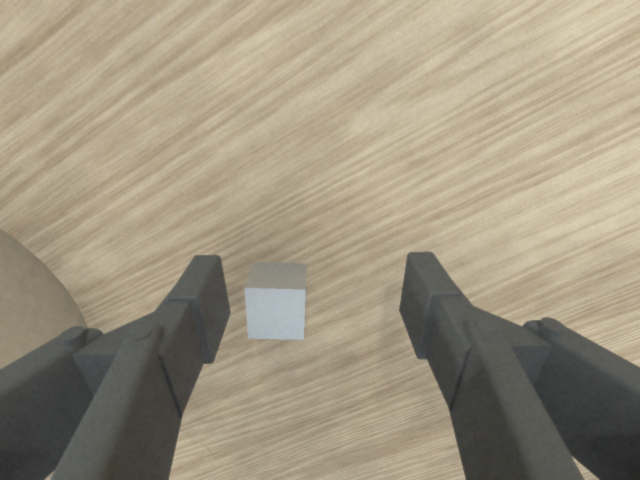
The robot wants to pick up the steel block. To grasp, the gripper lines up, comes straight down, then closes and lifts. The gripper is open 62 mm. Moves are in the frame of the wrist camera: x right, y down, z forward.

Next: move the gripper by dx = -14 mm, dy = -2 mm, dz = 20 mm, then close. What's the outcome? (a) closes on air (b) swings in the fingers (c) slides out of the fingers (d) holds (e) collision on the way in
d

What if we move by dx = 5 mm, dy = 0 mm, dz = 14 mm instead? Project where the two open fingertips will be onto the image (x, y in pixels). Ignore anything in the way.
(249, 280) and (406, 278)
